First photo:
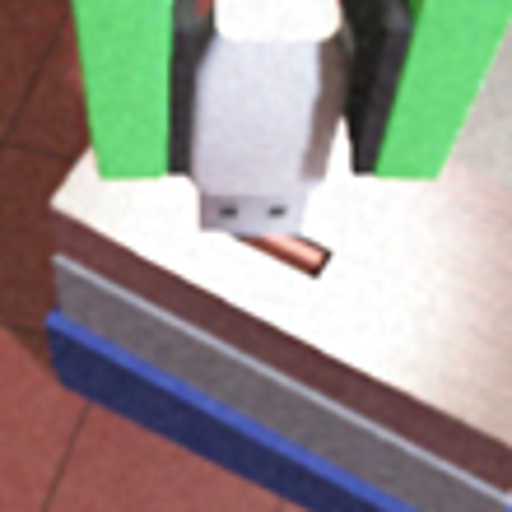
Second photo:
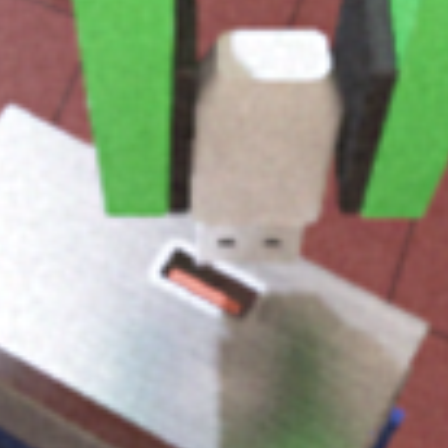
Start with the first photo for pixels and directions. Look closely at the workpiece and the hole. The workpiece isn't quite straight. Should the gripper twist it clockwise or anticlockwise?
clockwise
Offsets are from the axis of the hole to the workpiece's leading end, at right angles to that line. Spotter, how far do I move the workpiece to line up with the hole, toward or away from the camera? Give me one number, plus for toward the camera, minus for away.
-1 mm
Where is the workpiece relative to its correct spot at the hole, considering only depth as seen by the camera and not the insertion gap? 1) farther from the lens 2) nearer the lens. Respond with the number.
2
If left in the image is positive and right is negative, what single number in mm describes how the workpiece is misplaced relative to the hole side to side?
+4 mm
